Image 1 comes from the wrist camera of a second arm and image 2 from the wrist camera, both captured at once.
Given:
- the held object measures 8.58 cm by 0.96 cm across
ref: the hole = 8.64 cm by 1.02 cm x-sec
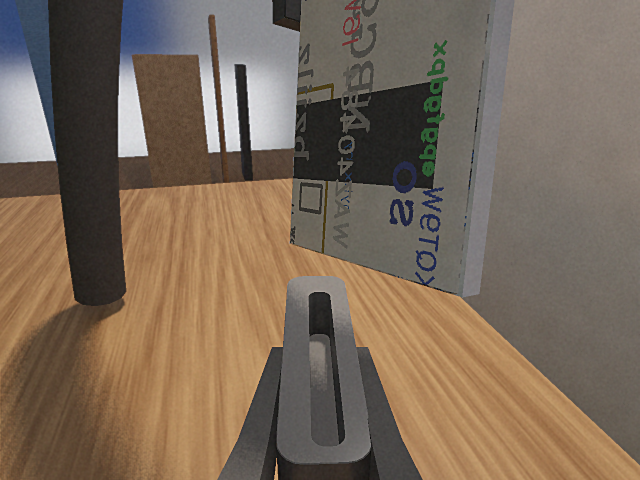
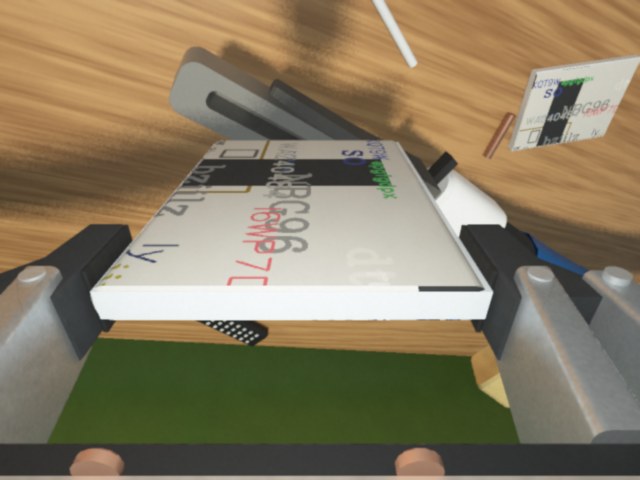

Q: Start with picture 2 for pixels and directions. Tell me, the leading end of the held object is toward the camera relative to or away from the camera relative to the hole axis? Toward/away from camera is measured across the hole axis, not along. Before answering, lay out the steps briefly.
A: Picture 2: leading end at (306, 150), hole at (281, 135)
Picture 1: leading end at (362, 263), hole at (322, 350)
Let g be the gap along the axis, d the offset away from picture 2's camera, and s the offset to the right in picture 2
s ≈ 10.4 mm
In picture 2 it looks 8.7 mm out along the axis: 0.45 g + 0.89 d - 0.05 s = 8.7
In picture 1 it looks 29.3 mm out along the axis: 0.78 g - 0.47 d - 0.41 s = 29.3
Solving: g = 37.8 mm, d = -8.7 mm
Final answer: toward
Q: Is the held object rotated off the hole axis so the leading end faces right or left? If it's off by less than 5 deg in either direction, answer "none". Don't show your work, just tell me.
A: right
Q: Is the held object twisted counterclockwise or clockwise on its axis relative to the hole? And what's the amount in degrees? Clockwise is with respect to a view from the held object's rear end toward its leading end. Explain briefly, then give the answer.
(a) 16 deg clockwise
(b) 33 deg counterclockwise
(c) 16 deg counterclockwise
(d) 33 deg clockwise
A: Across its leading end, its midline runs from (216, 150) to (395, 150)
Matched to the hole, that would run from (225, 98) to (376, 195)
So it's rolled about 33° counterclockwise
Final answer: b
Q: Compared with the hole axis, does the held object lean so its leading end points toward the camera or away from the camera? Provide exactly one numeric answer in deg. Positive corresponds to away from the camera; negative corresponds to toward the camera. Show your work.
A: Leading end at (306, 150)
50 mm back along its center line: (301, 192)
If it were straight, that would be at (326, 214)
The difference has a component of 25.1 px toward the camera
At about 2.19 px/mm, that's 25.1 / 2.19 = 11.5 mm
Its rear end leans asin(11.5 / 50) = 13° that way, so its leading end points away from the camera
Final answer: 13
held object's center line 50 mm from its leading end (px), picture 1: (374, 113)
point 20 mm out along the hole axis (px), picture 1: (323, 305)
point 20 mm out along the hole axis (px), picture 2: (285, 153)
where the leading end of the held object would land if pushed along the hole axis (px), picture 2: (295, 116)
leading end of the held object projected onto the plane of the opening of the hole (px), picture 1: (358, 351)
